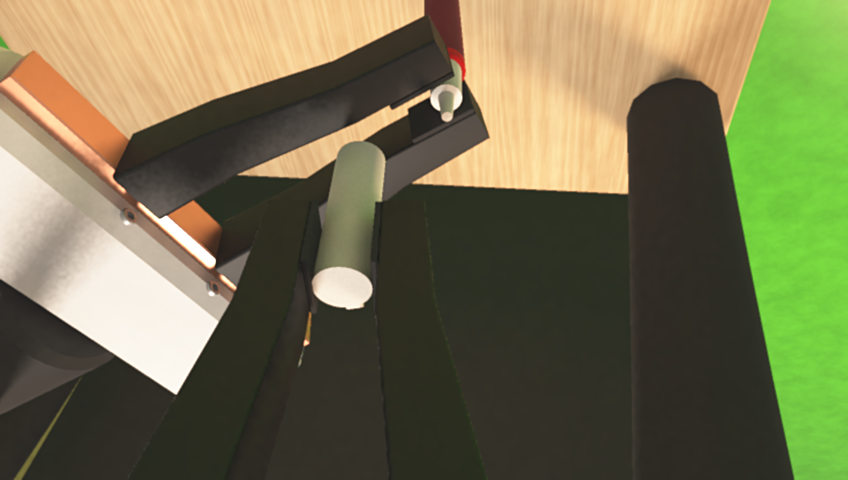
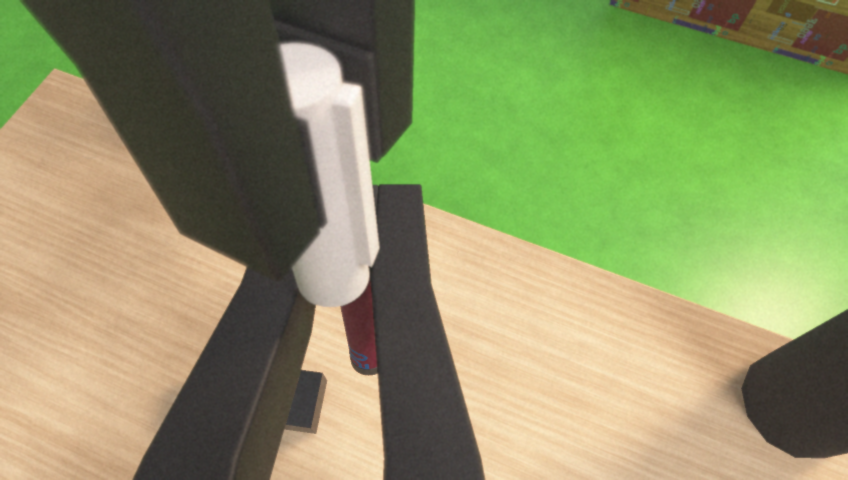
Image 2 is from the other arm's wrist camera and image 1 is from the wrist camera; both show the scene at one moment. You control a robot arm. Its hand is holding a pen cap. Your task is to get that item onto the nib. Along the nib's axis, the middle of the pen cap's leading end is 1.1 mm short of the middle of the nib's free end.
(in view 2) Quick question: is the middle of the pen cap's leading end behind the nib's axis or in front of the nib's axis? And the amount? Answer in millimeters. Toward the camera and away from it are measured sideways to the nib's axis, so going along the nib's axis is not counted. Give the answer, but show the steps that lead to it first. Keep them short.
View 2: leading end at (333, 277), nib at (343, 177)
View 1: leading end at (361, 160), nib at (447, 116)
Let g be the gap along the axis, d the offset away from view 2's camera, and s the offset to the right in view 2
s ≈ -5.0 mm
In view 2 it looks -17.5 mm out along the axis: 0.7 g + 0.72 d + 0.02 s = -17.5
In view 1 it looks 10.0 mm out along the axis: 0.55 g - 0.5 d + 0.67 s = 10.0
Solving: g = 1.2 mm, d = -25.4 mm
Answer: 25.4 mm in front

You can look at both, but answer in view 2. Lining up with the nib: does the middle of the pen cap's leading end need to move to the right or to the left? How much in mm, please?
5.0 mm right

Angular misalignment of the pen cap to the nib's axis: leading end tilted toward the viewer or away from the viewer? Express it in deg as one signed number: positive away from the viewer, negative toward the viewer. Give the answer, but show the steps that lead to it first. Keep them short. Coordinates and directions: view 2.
If it were straight, the pen cap would be seen about 35° from end-on
It's seen about 35° from end-on
Its tail end leans 35 - 35 = 0°
Answer: 0
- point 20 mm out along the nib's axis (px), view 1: (449, 165)
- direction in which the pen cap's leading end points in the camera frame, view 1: [0.02, -0.70, 0.72]
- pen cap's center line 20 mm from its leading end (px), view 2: (317, 205)
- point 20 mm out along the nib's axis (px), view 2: (331, 101)
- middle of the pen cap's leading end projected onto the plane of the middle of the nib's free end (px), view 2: (334, 280)
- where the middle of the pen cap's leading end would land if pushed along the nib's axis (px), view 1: (361, 157)
